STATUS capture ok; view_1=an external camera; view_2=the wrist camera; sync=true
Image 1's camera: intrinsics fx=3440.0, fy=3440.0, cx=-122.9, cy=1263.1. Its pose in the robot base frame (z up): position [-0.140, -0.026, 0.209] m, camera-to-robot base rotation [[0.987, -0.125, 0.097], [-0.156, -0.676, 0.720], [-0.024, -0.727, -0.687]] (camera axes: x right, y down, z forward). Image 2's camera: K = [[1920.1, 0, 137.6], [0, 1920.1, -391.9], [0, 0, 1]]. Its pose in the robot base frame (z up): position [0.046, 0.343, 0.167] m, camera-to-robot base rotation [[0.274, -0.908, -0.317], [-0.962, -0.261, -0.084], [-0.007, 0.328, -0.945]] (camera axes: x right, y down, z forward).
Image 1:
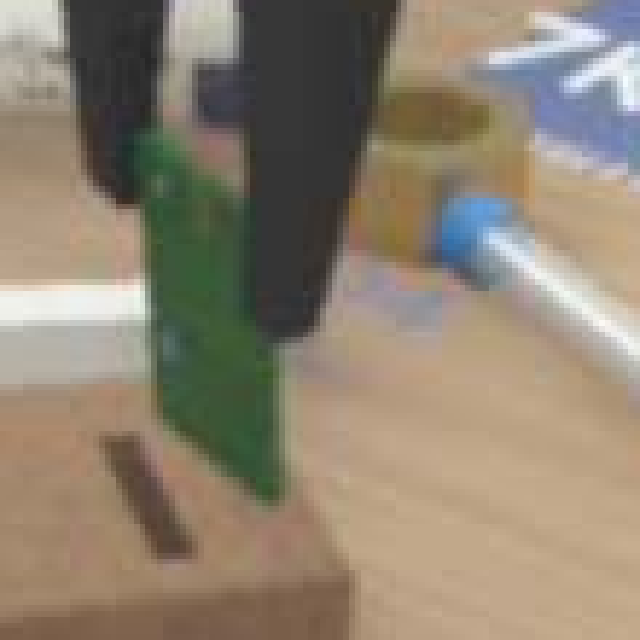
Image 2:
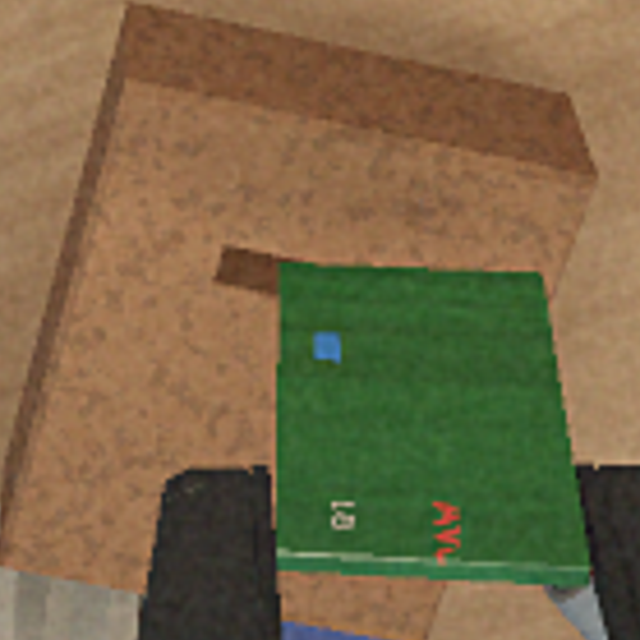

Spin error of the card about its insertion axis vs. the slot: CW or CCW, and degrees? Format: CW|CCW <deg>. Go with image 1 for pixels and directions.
CCW 14

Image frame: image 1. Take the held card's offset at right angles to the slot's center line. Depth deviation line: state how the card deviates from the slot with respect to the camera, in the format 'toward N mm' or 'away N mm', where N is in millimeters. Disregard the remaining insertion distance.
toward 1 mm

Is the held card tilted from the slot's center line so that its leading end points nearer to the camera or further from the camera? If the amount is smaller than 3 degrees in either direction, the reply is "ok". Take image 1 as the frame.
ok

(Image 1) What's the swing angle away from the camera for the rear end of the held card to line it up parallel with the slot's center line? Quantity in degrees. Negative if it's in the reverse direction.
-2

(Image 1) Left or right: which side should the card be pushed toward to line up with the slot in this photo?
left

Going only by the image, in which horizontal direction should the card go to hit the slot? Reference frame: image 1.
Leftward

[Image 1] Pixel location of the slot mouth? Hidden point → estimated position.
(146, 494)

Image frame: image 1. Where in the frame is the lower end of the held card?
(218, 459)

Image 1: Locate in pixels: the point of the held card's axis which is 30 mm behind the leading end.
(202, 189)

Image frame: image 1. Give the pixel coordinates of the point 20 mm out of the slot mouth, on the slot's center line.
(152, 323)

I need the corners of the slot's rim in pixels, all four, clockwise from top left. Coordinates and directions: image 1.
(96, 435), (135, 431), (198, 555), (158, 561)

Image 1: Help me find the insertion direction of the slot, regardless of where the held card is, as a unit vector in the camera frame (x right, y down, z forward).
[0.02, 0.73, 0.69]

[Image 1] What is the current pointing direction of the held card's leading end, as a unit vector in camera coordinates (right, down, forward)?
[0.12, 0.75, 0.66]

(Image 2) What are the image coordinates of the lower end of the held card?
(409, 274)

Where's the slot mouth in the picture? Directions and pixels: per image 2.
(352, 292)

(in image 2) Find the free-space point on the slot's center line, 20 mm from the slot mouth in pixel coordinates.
(375, 447)

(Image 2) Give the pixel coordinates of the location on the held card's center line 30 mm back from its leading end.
(429, 549)

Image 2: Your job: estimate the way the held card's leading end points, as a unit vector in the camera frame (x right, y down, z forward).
[0.08, -0.39, 0.92]

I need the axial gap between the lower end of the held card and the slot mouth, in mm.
5 mm

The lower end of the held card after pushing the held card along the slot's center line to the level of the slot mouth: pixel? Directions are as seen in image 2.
(402, 240)

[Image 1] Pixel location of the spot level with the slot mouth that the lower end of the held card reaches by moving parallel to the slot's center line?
(216, 500)
